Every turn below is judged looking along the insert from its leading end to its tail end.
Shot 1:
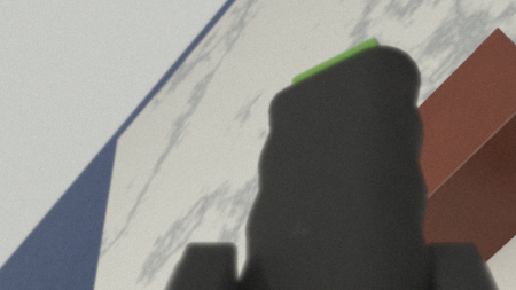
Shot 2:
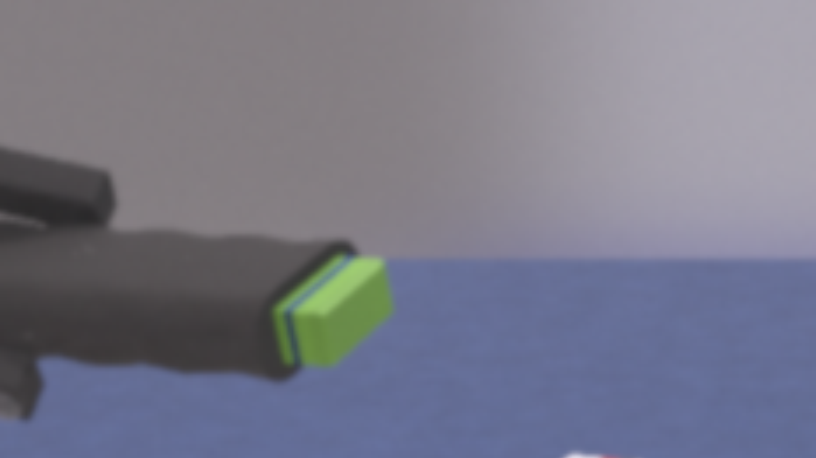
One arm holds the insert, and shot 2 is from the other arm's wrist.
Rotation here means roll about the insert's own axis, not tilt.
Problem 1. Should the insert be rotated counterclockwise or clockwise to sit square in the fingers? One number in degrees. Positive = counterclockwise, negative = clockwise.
32
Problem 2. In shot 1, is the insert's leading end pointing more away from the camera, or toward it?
away
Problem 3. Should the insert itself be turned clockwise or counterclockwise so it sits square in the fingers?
counterclockwise
